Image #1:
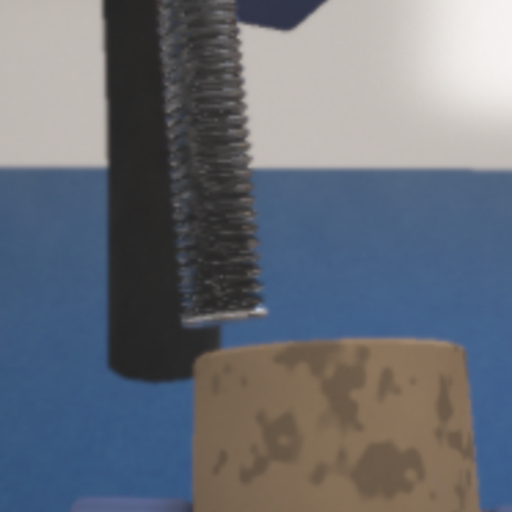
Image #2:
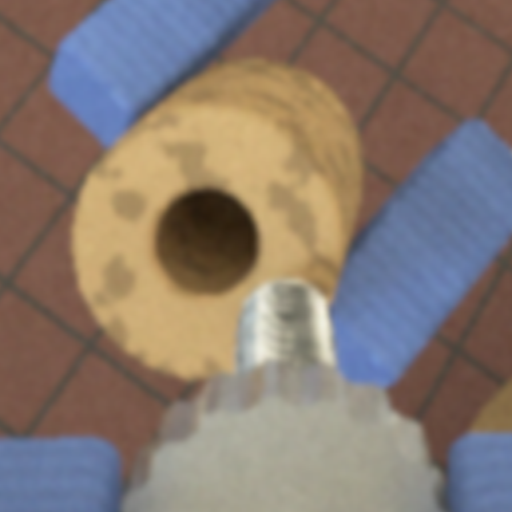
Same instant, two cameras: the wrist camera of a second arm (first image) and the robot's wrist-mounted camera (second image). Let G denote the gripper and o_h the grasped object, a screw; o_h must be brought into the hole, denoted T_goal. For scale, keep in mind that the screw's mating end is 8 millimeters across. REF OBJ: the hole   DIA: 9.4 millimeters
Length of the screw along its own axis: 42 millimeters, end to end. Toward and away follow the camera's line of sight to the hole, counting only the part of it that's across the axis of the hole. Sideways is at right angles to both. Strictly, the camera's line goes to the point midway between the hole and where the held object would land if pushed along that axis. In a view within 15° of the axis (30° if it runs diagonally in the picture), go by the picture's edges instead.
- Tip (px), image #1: [225, 322]
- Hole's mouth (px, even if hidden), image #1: [330, 354]
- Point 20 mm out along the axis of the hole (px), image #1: [322, 138]
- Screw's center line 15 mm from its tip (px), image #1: [210, 157]
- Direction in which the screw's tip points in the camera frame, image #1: [0.13, 0.94, -0.30]
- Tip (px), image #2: [285, 323]
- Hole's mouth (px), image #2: [206, 243]
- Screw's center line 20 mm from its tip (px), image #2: [285, 417]
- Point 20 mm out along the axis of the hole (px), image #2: [158, 317]
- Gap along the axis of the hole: 3.0 mm
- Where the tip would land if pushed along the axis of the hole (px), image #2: [289, 312]
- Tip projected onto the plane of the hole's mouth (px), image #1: [225, 357]
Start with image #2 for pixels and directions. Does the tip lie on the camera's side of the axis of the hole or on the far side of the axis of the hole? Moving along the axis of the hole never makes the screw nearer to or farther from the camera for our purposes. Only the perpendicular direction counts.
Far side
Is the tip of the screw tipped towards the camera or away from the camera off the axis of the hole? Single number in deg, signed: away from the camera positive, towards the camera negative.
3
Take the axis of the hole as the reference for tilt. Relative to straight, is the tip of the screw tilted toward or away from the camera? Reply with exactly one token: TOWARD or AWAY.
AWAY
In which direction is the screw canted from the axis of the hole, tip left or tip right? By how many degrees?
6° left
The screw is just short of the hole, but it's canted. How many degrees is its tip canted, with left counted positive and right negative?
+6°
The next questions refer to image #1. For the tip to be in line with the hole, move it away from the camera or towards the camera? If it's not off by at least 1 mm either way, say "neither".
neither
